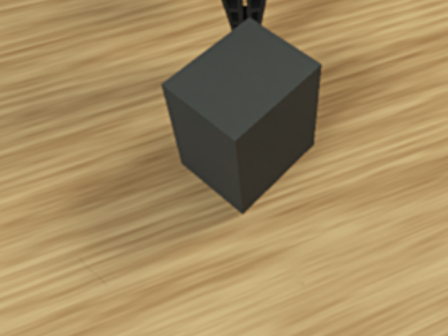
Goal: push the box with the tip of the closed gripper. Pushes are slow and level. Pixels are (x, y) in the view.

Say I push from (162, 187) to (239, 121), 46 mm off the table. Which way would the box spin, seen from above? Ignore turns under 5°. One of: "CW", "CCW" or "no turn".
no turn
